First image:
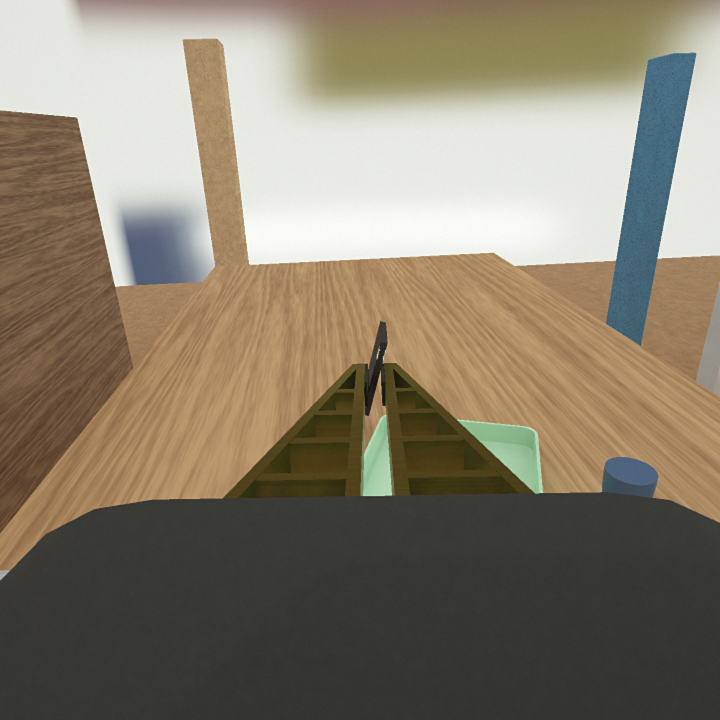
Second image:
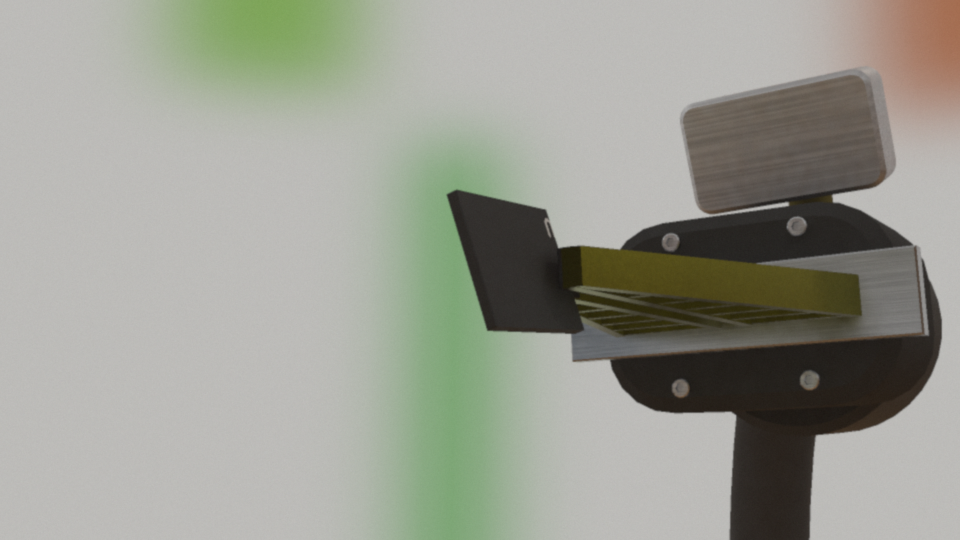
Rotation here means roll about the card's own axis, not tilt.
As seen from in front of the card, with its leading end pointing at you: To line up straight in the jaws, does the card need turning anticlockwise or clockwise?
Clockwise
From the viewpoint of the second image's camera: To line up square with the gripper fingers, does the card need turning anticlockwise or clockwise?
Clockwise
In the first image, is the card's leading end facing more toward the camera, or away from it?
Away
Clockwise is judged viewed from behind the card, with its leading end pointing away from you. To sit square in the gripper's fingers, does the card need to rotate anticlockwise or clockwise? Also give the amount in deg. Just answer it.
Anticlockwise, 15.0°
